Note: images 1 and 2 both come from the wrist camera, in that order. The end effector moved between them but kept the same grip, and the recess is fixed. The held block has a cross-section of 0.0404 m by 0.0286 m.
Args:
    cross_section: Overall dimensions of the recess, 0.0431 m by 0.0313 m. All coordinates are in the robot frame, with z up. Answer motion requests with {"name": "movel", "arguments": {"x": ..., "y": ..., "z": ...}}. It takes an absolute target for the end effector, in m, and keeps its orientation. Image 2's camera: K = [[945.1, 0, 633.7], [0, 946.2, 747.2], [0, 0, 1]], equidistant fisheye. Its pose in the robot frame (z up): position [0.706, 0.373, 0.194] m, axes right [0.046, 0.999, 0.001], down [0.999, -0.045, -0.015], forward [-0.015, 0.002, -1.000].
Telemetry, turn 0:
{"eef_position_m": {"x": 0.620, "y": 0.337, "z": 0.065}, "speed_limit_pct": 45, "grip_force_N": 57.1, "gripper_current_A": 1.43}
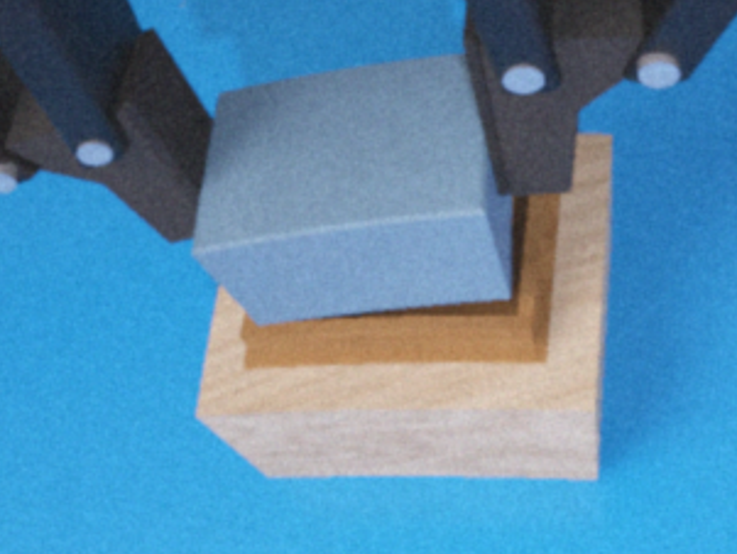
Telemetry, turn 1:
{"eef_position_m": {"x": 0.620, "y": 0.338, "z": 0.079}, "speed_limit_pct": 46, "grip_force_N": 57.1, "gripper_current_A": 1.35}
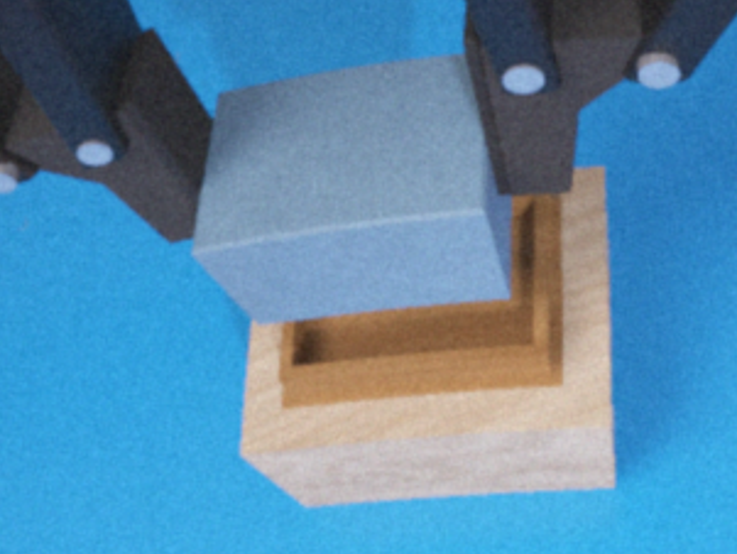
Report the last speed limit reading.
46%
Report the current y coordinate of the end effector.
0.338
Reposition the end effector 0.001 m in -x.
{"name": "movel", "arguments": {"x": 0.619, "y": 0.338, "z": 0.079}}
